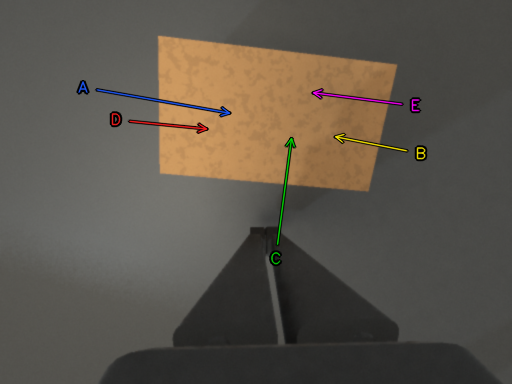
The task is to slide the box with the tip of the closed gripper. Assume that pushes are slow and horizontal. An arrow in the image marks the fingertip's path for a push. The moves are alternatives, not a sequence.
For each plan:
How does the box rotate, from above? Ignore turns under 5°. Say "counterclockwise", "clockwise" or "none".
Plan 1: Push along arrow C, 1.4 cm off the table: counterclockwise
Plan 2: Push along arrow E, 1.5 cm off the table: counterclockwise
